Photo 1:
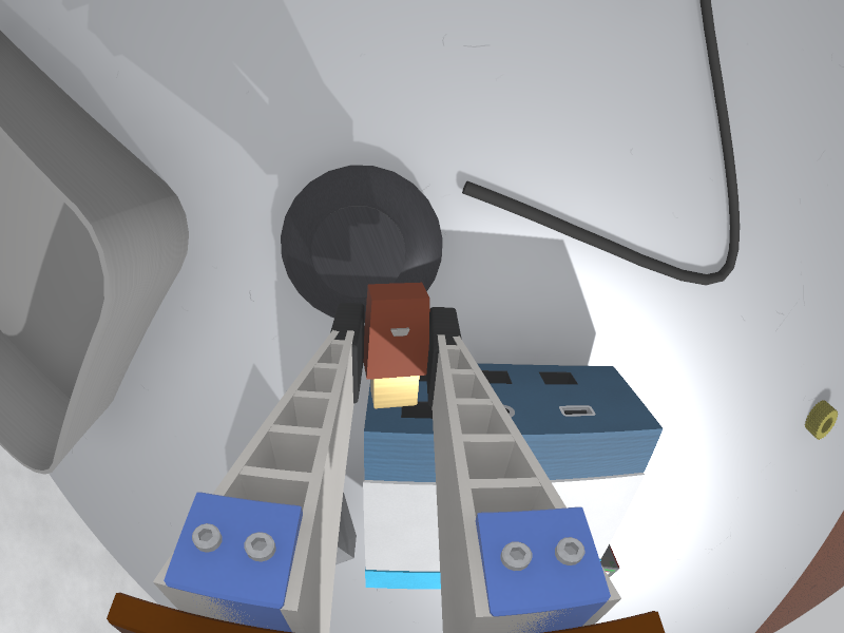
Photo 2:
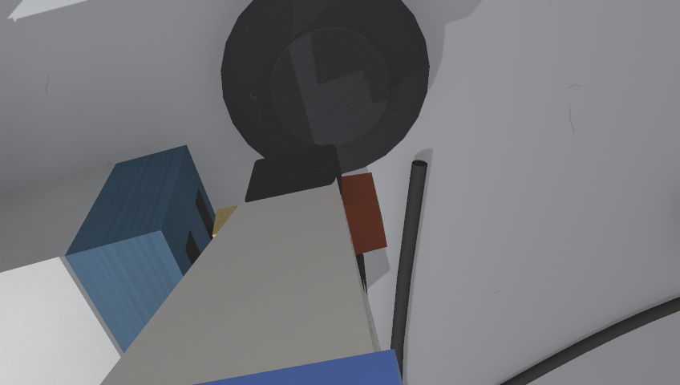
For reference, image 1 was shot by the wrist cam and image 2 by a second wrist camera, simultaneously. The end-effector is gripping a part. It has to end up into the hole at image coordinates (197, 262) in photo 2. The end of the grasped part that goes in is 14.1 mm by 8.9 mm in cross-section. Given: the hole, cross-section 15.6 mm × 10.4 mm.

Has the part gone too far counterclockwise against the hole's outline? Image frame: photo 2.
Yes
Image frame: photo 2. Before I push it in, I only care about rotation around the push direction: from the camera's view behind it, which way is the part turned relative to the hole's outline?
Counterclockwise
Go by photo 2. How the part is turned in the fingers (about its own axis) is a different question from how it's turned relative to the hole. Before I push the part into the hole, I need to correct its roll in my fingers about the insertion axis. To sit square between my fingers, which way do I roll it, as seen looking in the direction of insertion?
Clockwise
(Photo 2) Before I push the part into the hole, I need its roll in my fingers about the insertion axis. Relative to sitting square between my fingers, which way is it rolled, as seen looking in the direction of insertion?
Counterclockwise
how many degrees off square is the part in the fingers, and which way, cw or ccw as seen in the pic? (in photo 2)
11° ccw
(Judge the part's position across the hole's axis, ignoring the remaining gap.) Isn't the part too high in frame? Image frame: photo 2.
Yes
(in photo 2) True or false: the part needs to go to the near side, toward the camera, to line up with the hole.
False
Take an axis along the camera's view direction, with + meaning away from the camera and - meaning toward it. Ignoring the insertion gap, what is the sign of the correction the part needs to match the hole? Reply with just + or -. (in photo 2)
+
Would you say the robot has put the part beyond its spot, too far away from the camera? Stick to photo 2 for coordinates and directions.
No
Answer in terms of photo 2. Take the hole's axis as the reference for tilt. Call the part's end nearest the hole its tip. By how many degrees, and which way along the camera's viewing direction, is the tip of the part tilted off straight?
6° away from the camera
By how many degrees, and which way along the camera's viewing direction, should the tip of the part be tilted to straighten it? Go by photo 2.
6° toward the camera
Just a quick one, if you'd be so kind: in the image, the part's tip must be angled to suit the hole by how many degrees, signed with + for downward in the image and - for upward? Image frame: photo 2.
+4°
